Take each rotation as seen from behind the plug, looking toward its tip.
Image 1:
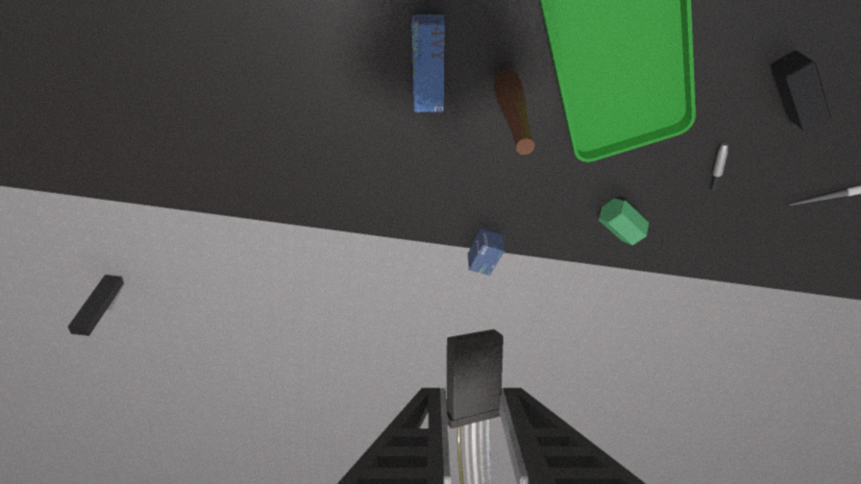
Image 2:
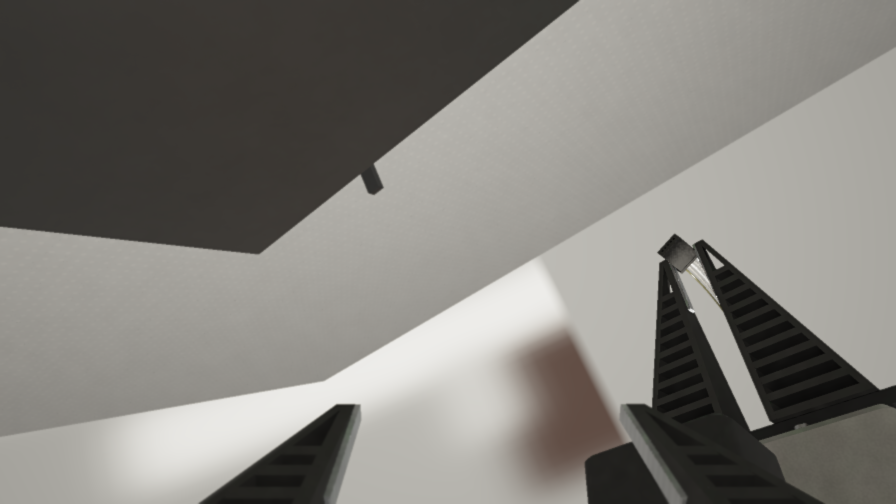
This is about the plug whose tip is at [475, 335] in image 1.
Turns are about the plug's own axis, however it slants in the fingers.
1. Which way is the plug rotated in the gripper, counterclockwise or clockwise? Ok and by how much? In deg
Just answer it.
23° clockwise

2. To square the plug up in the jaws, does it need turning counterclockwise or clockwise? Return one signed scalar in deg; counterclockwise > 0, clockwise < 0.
23
